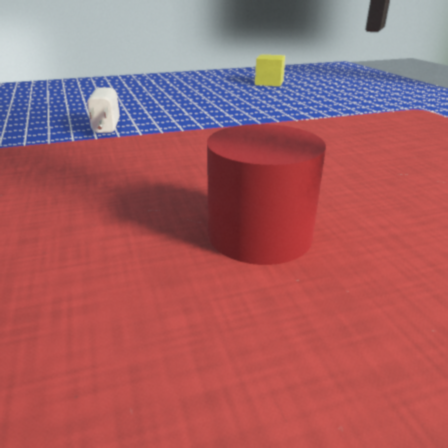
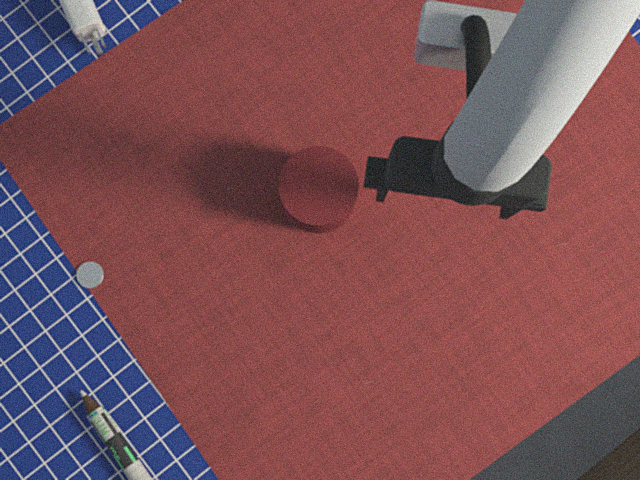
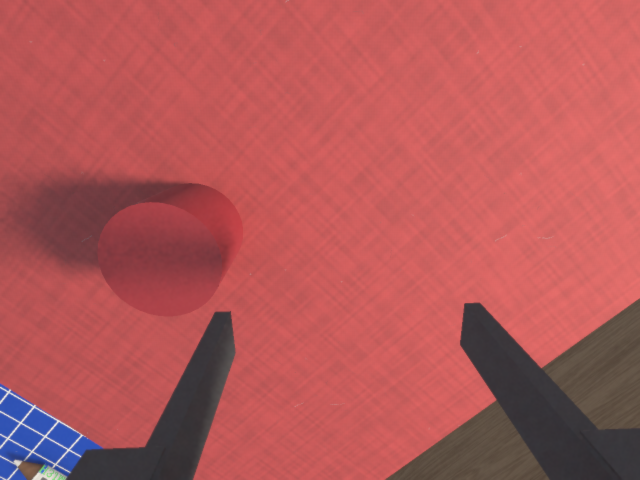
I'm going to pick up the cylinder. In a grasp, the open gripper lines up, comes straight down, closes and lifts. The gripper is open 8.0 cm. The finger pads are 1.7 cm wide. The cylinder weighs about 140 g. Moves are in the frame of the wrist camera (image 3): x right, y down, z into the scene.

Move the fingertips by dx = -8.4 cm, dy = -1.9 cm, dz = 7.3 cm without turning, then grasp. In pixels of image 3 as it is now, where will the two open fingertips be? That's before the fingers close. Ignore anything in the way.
(115, 263) and (258, 258)

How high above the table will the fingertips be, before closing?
3.1 cm

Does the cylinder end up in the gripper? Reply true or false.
true

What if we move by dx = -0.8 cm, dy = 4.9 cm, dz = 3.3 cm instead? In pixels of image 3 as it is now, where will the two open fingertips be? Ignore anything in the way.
(233, 422) and (413, 416)

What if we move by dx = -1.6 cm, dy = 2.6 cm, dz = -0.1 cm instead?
(188, 405) and (417, 396)

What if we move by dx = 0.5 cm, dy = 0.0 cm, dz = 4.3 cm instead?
(265, 307) and (434, 301)
